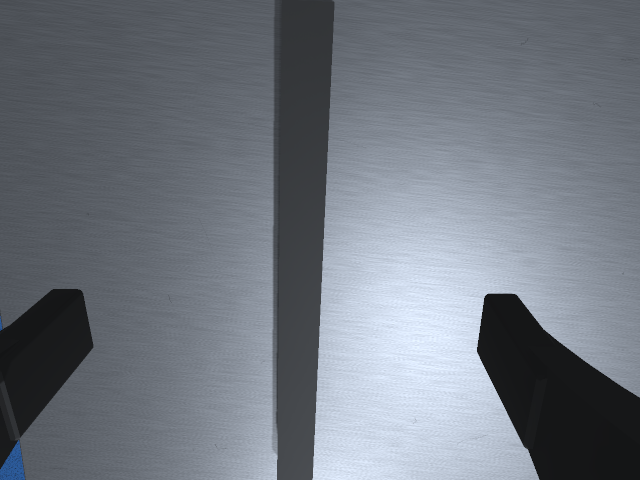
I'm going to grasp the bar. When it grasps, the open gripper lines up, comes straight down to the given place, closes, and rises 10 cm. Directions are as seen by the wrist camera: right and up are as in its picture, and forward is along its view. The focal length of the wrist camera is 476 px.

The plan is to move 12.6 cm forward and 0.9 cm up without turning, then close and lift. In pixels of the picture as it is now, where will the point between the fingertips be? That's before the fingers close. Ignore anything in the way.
(303, 258)

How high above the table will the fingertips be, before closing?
0.6 cm

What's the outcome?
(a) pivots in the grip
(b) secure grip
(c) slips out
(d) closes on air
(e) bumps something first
b

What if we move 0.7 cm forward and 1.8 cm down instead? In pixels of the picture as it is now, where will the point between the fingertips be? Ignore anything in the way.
(285, 393)

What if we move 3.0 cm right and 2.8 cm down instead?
(415, 447)

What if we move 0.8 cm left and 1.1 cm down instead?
(249, 368)
